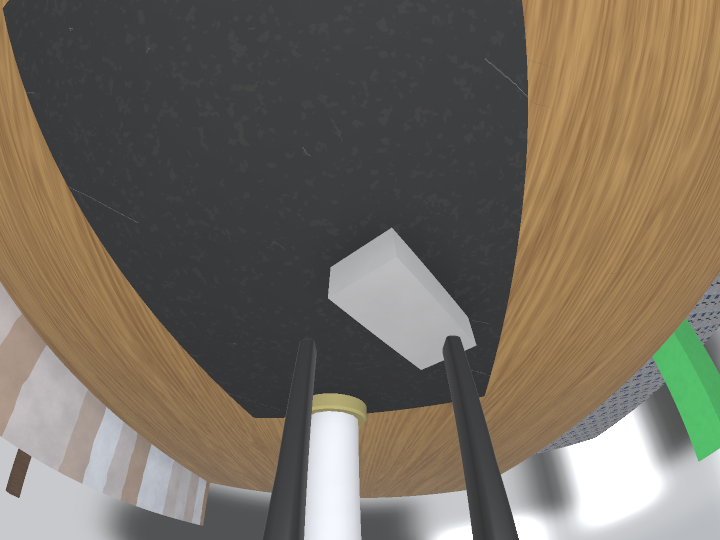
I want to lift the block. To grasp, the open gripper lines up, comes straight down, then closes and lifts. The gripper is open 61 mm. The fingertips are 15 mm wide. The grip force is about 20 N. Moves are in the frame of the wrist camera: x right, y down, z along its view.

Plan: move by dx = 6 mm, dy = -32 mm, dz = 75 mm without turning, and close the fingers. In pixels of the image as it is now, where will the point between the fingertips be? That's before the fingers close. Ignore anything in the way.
(383, 274)

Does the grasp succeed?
No.

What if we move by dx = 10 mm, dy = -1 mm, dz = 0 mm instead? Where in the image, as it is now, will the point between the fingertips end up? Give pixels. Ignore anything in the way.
(403, 342)

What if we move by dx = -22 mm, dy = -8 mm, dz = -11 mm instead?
(330, 334)

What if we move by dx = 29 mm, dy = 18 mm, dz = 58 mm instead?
(419, 350)

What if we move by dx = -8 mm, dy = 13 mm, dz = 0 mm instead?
(363, 371)
